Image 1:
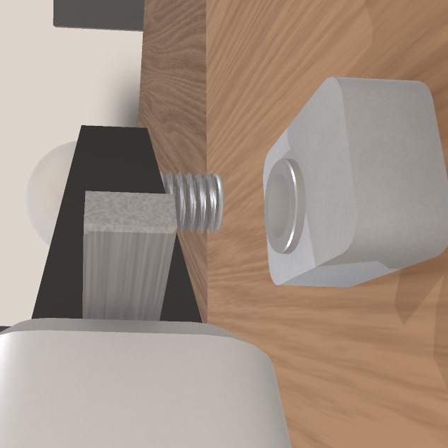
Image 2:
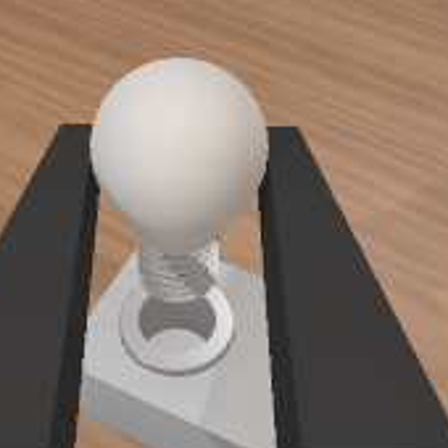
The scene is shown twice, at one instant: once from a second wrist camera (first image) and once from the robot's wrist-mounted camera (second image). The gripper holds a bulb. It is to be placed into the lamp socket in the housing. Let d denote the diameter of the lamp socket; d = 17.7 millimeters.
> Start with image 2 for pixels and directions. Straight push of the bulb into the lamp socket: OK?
Yes. It's lined up and straight, so slide it straight in.
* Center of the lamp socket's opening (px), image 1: [278, 205]
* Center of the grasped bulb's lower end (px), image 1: [217, 203]
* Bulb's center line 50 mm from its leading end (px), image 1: [35, 197]
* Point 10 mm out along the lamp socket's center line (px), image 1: [242, 204]
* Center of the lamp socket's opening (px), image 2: [177, 319]
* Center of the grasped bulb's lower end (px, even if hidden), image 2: [177, 272]
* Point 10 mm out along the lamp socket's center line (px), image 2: [177, 292]
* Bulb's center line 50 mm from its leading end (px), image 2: [179, 89]
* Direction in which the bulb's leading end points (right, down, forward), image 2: [-0.01, 0.71, 0.70]
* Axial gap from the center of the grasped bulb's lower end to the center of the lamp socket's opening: 16.9 mm
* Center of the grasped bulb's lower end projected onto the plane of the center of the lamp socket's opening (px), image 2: [177, 319]
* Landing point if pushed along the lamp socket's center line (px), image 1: [278, 205]
